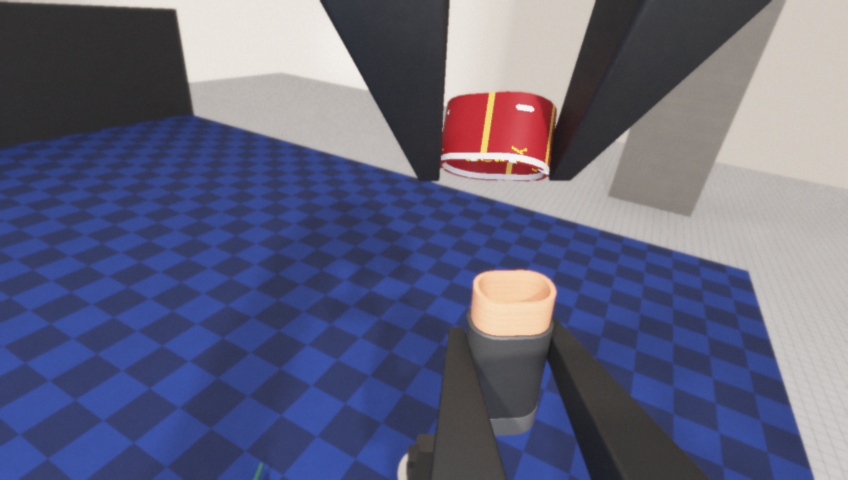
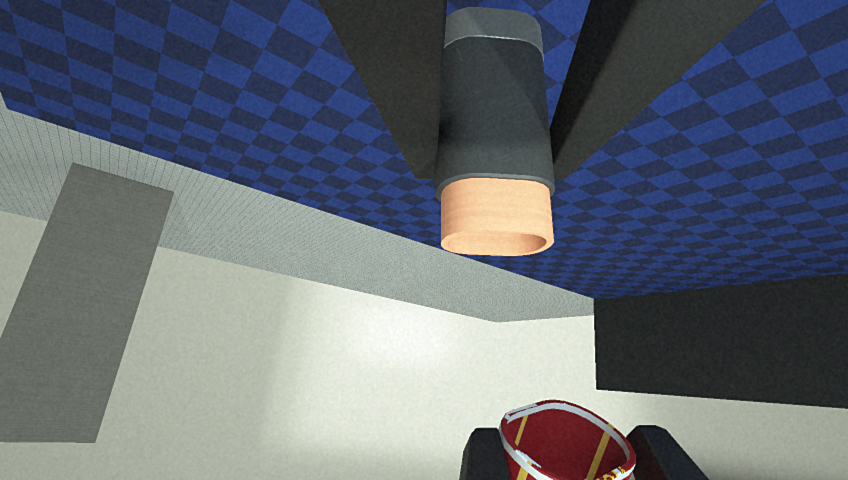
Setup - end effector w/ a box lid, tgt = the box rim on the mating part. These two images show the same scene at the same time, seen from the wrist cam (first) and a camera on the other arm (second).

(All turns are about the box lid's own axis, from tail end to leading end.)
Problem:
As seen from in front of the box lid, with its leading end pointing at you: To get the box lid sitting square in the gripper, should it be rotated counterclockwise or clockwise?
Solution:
Clockwise
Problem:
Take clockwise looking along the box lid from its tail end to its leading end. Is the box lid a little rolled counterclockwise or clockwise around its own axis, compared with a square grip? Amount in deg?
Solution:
Clockwise, 28.6°
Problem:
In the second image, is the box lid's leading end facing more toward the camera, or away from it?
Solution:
Toward
